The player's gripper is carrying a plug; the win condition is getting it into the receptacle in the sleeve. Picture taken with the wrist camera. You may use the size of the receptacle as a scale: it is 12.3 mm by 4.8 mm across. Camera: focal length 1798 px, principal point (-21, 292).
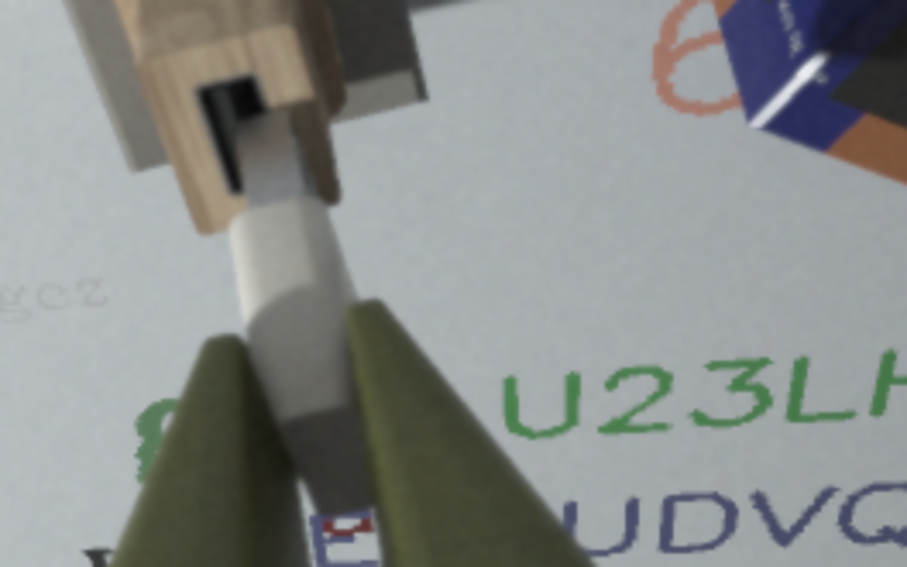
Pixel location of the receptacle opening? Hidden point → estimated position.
(242, 136)
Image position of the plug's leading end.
(278, 163)
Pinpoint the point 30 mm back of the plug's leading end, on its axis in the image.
(334, 459)
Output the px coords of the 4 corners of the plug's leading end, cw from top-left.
(232, 121), (287, 105), (321, 203), (269, 217)
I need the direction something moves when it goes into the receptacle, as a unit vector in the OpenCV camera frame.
[0.02, -0.72, 0.69]
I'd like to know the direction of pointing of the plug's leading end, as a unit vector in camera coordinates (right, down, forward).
[-0.02, -0.75, 0.66]
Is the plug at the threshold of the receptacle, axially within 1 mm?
Yes
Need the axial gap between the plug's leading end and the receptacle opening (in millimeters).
1 mm
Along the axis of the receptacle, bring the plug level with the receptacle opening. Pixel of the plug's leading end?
(277, 159)
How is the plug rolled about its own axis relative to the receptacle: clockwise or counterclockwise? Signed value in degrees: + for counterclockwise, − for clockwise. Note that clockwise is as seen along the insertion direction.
2
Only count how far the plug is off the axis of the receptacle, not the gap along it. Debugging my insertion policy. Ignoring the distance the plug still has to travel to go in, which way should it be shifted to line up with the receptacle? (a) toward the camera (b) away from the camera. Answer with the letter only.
a
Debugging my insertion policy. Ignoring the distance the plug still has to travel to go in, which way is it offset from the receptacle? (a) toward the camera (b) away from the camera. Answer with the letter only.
b
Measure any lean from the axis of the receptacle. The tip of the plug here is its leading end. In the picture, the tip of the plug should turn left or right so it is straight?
right
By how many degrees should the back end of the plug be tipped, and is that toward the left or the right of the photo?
2°, toward the left.
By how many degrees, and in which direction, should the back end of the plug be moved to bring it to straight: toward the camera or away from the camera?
3°, toward the camera
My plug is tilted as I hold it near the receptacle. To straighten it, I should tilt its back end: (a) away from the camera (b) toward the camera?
b
